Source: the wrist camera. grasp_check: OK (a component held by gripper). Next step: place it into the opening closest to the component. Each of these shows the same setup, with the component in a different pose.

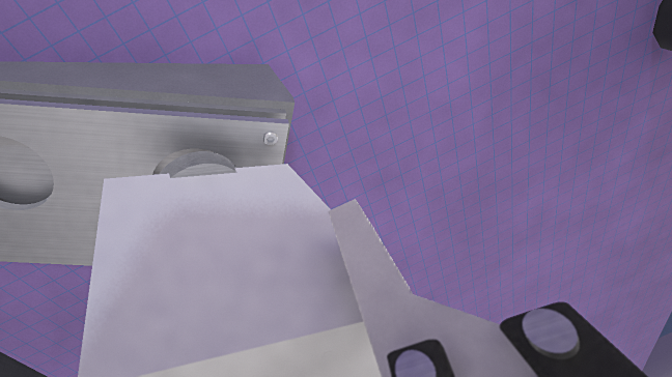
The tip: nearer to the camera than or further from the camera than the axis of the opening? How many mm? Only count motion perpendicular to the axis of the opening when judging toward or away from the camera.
nearer, 6.1 mm

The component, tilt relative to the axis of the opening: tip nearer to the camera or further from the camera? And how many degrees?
further, 12°
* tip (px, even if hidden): (197, 191)
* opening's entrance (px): (197, 186)

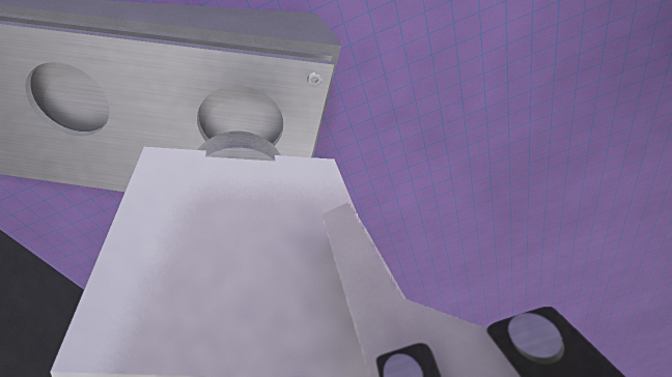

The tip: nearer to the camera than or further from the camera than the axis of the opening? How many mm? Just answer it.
further, 1.3 mm

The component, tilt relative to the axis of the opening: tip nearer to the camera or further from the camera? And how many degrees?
further, 5°
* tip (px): (237, 168)
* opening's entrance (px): (239, 124)

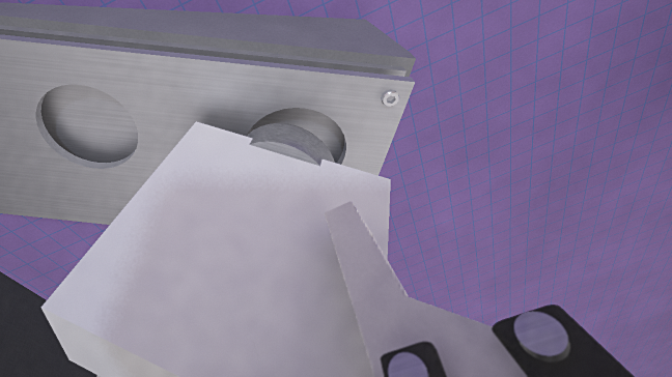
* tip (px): (287, 161)
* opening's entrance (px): (294, 151)

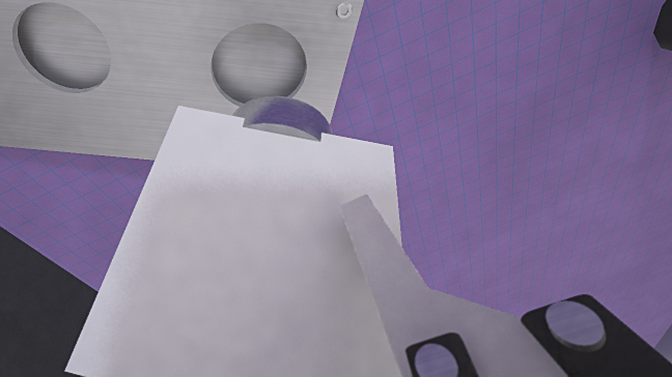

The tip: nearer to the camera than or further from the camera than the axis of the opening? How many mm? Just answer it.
further, 7.6 mm

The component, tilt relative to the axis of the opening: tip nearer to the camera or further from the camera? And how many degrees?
nearer, 15°
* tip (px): (280, 130)
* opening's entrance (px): (258, 69)

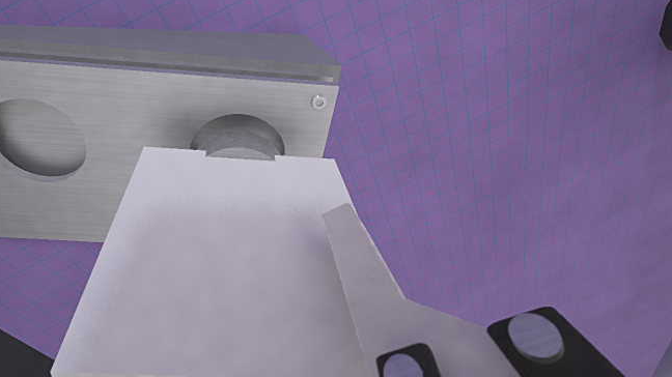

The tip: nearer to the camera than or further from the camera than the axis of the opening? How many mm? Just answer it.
0.0 mm

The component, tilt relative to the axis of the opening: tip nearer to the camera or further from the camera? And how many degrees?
0°
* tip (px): (237, 168)
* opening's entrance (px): (237, 156)
